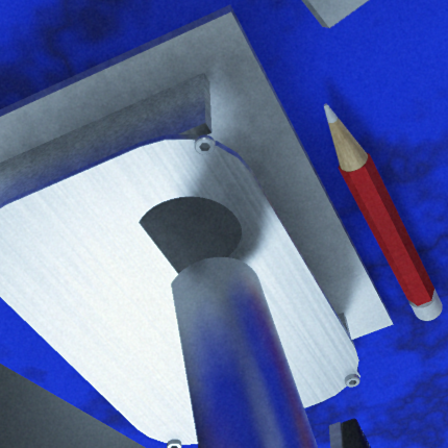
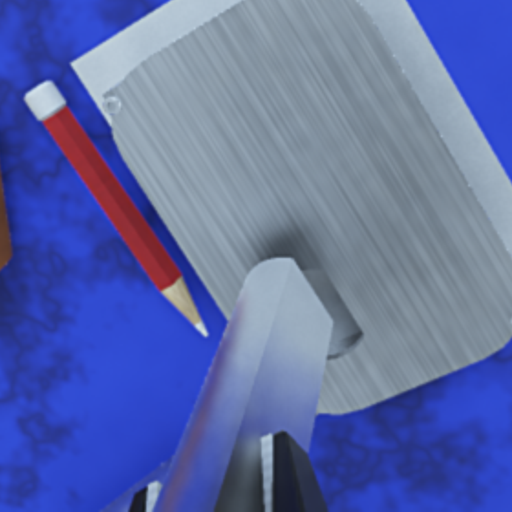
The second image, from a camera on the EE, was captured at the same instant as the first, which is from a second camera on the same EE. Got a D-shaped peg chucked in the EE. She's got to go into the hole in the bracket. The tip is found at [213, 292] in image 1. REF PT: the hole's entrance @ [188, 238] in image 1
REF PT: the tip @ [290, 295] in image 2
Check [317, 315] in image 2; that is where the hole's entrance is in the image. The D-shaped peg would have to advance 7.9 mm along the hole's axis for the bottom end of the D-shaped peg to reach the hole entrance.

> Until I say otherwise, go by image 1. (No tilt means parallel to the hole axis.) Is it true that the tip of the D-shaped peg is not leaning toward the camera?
Yes
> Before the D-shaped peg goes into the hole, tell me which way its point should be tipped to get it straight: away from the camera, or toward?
Toward
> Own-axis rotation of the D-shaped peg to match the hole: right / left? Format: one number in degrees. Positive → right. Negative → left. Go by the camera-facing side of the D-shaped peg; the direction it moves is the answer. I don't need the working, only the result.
0
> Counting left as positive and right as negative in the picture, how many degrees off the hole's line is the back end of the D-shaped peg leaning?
-8°
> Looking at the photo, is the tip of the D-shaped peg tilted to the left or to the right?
To the left.
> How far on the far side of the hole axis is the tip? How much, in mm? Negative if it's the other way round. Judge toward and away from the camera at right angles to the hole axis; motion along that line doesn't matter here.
10.2
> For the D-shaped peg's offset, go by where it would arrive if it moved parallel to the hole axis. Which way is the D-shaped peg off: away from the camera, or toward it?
away
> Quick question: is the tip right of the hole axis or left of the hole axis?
right
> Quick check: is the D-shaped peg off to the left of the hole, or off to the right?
It's off to the right.
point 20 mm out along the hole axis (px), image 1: [188, 302]
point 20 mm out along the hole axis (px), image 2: [315, 366]
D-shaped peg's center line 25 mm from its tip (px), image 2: [268, 372]
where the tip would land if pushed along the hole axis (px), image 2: [292, 278]
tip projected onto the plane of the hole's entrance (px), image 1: [212, 268]
